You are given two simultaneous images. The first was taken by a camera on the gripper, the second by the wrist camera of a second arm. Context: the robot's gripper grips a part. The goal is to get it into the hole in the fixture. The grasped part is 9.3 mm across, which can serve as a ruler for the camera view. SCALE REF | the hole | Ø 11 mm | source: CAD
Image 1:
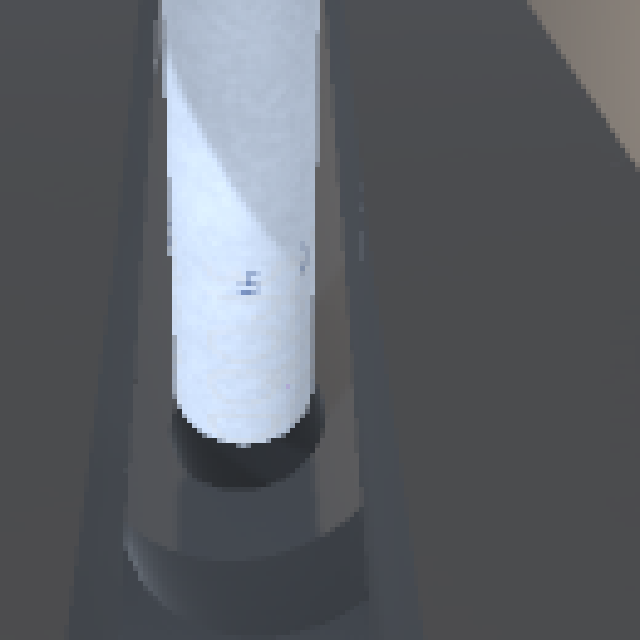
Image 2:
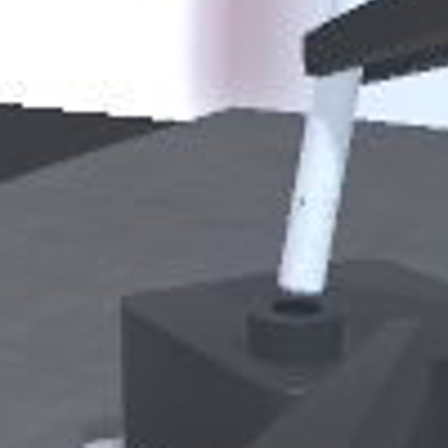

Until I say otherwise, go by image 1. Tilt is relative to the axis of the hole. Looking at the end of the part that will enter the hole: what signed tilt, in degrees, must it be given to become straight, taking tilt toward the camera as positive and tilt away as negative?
3°

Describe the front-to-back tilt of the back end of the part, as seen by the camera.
Leaning toward the camera

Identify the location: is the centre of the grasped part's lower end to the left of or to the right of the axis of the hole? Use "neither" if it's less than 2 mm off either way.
neither

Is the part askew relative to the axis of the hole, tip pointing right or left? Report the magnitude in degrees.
Left, 11°

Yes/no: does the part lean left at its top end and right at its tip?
no

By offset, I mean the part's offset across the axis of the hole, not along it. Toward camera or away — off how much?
1 mm toward the camera.

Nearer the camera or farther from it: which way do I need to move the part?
Farther from it.
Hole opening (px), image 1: (248, 422)
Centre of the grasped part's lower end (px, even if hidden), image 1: (243, 396)
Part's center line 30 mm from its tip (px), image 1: (241, 96)
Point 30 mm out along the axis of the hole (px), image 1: (154, 132)
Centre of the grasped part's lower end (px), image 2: (299, 291)
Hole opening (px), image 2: (296, 307)
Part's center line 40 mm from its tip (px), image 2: (334, 99)
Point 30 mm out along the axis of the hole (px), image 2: (300, 165)
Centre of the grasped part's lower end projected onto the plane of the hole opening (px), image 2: (299, 307)
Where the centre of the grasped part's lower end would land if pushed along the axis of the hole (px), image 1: (253, 428)
